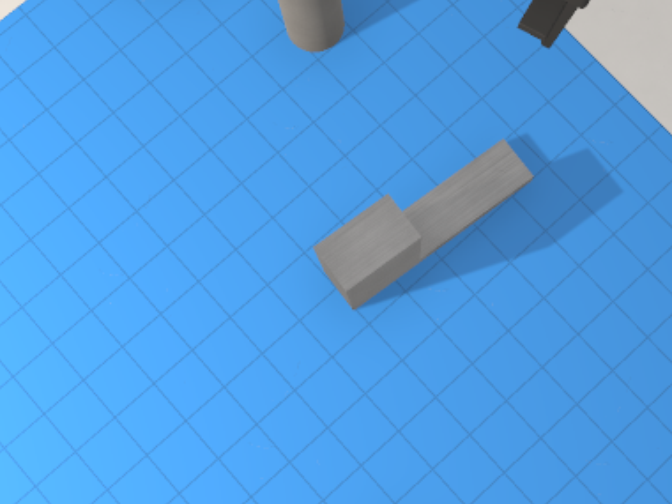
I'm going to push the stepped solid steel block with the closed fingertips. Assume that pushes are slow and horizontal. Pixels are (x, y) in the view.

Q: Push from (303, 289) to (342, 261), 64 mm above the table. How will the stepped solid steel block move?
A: It slides along with almost no turn.
